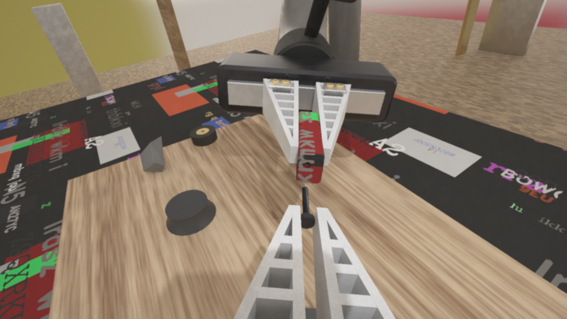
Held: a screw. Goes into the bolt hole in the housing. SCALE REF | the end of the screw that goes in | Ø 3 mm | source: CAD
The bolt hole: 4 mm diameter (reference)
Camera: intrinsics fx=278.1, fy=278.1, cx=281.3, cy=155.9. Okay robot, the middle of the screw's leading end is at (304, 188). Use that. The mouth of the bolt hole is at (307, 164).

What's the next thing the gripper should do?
Move the screw 2.1 mm right and 4.9 mm away from the camera. Then push it straight in.
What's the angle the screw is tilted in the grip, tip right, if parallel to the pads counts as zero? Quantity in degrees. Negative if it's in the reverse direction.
0
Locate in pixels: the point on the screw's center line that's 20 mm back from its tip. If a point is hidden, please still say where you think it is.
(306, 220)
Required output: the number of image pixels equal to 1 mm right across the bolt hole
1.8
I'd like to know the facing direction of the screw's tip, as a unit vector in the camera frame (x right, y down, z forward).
[0.03, -0.57, 0.82]
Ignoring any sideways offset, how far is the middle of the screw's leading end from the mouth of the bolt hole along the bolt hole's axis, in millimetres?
25.6 mm
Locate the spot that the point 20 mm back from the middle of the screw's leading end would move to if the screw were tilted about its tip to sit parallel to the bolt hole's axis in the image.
(306, 220)
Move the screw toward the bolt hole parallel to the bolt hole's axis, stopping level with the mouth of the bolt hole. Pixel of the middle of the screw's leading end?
(303, 158)
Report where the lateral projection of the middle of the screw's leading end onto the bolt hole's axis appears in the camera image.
(309, 195)
